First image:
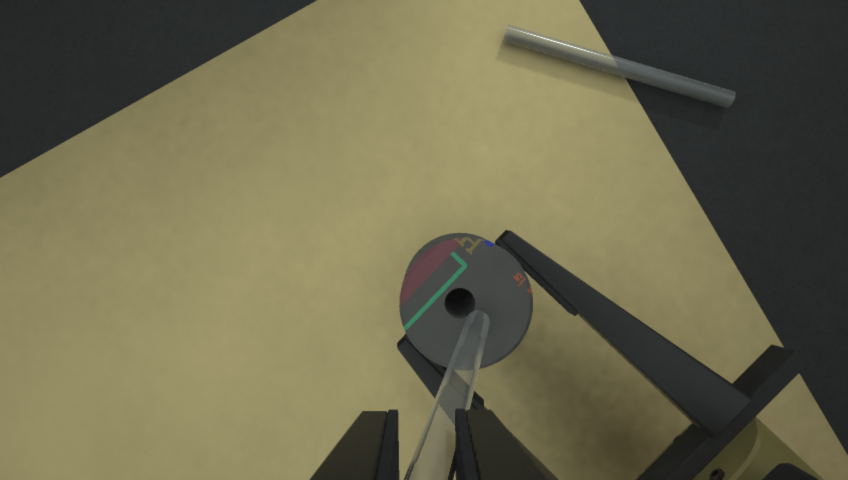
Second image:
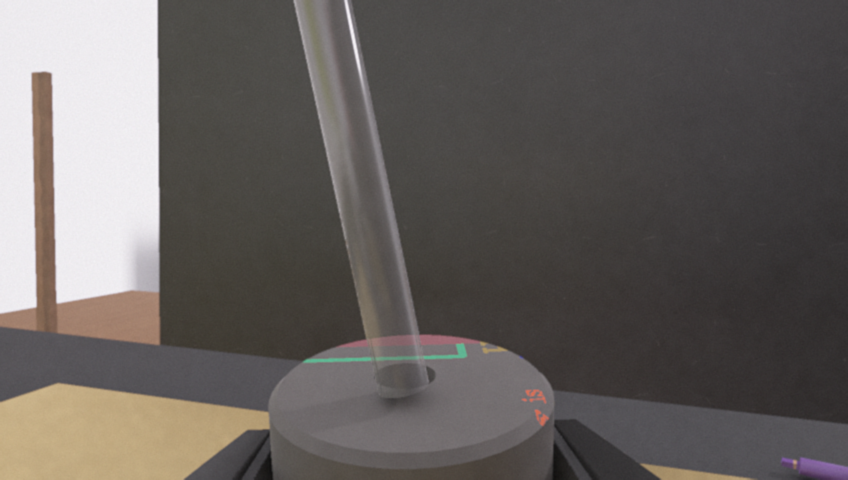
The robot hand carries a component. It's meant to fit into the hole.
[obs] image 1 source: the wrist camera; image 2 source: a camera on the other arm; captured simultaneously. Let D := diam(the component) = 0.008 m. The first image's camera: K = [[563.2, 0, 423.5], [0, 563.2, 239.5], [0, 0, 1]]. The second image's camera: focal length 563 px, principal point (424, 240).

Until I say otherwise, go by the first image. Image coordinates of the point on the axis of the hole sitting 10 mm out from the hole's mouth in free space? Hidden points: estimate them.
(461, 308)

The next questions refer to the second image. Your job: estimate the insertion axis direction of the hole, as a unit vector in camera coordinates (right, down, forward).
[0.02, 0.98, 0.18]

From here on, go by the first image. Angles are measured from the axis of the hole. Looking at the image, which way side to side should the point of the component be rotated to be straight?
Left

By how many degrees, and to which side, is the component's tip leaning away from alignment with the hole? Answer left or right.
10 degrees, right

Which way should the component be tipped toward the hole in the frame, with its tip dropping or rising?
dropping

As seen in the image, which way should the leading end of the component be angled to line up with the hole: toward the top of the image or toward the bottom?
bottom

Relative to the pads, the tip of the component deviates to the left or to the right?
right

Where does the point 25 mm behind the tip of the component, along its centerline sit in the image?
(471, 344)

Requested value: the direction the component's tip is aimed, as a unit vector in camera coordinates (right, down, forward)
[0.18, -0.13, 0.98]

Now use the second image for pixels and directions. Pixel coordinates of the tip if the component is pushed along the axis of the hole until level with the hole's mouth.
(403, 398)

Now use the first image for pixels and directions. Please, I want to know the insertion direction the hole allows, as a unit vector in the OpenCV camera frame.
[0.00, -0.06, 1.00]

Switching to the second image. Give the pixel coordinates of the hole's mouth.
(405, 375)

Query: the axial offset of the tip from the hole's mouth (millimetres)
1.9 mm

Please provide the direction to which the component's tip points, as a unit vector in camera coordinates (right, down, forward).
[0.19, 0.98, 0.10]

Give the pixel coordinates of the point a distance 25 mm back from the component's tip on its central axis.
(370, 231)

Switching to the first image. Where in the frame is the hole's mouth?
(459, 303)

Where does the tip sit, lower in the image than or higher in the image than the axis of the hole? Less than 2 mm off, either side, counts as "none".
lower

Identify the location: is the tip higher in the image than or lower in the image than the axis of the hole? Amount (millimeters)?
lower, 6.1 mm

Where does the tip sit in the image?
(477, 321)

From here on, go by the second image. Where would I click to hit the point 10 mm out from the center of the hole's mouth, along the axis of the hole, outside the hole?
(403, 319)

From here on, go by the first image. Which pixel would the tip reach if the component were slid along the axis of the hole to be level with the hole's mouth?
(477, 320)

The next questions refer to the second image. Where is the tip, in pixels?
(403, 387)

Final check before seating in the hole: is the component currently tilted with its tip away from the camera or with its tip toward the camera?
It is tilted with its tip 5° toward the camera.

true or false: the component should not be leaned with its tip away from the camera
false
